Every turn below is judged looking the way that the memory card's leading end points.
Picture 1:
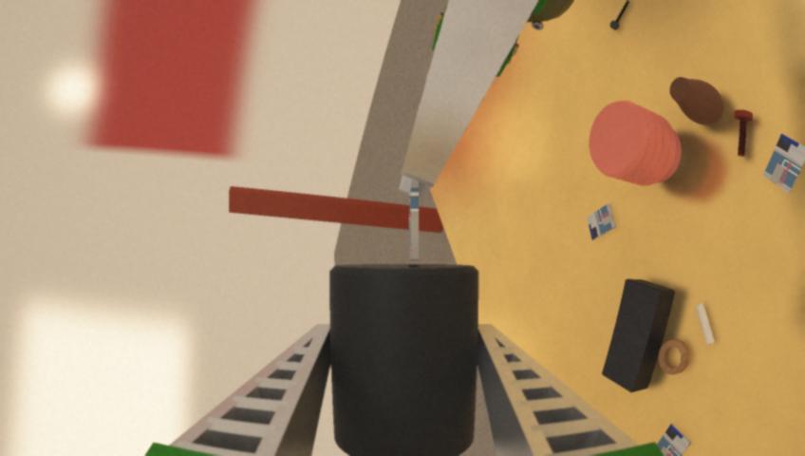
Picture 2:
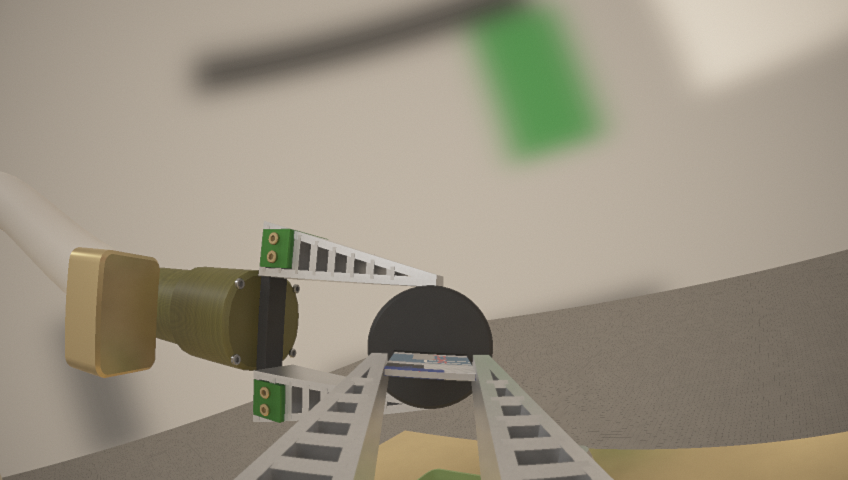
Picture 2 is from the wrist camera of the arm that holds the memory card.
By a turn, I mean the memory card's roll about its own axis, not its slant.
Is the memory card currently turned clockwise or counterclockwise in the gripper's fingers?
clockwise
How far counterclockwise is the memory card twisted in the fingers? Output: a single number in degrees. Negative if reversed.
-2
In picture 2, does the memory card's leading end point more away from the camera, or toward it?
away
